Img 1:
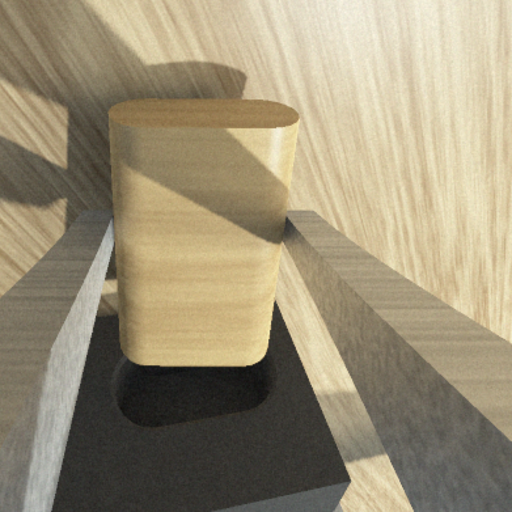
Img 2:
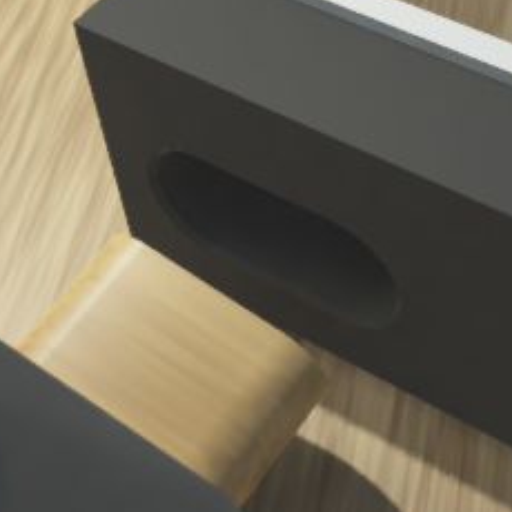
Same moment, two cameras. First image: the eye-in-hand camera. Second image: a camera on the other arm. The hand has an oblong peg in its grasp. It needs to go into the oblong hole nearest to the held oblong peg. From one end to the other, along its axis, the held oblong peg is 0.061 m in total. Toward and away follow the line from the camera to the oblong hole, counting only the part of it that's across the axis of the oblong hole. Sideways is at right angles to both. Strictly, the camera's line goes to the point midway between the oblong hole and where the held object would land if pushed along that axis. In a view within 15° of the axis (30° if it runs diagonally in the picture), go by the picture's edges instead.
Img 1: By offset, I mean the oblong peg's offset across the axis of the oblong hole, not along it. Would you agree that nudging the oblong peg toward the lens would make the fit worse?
No
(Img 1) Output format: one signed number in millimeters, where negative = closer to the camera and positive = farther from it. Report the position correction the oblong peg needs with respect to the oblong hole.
-2.8
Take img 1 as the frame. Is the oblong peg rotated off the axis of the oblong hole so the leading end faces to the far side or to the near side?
Near side
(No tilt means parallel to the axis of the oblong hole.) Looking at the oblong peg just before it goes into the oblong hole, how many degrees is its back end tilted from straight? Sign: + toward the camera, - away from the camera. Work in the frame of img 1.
-9.1°
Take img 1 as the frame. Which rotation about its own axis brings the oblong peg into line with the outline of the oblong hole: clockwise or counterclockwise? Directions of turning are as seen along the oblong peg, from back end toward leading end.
Counterclockwise
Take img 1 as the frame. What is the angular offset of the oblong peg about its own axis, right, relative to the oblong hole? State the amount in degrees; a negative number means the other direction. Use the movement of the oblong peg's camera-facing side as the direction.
-9.3
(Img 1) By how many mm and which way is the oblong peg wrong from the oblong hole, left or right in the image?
0.8 mm left
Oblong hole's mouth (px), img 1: (194, 375)
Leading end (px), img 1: (193, 338)
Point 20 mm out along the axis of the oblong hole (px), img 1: (197, 330)
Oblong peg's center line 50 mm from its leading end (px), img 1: (201, 161)
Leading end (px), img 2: (218, 311)
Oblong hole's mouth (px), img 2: (268, 239)
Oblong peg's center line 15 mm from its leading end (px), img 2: (148, 398)
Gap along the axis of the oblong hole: 12.0 mm
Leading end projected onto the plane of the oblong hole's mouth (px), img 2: (271, 252)
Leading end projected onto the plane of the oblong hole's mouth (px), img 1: (192, 364)
